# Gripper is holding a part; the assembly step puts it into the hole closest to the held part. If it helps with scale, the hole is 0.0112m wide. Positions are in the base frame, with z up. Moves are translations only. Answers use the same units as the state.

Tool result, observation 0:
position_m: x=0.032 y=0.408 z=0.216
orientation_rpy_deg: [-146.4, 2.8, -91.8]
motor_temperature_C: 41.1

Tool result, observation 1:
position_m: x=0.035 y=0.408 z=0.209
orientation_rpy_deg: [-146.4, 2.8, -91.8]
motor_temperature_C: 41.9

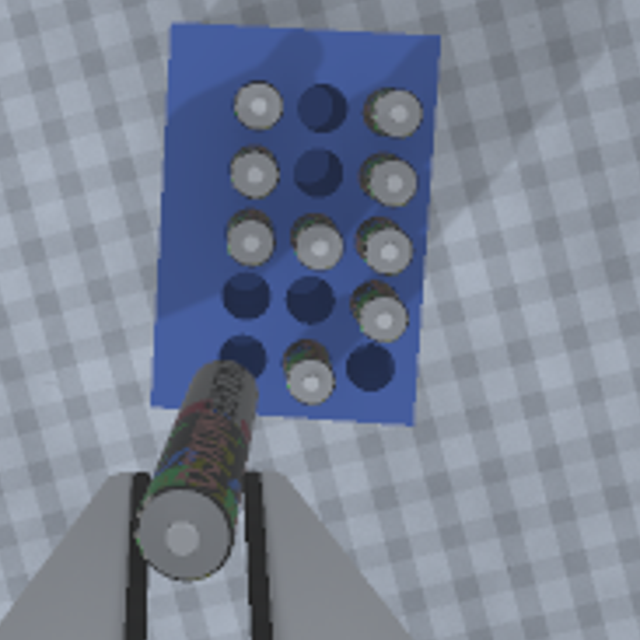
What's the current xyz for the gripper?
x=0.035 y=0.408 z=0.209

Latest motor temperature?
41.9 C

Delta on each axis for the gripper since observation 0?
x=0.003 y=0.000 z=-0.007
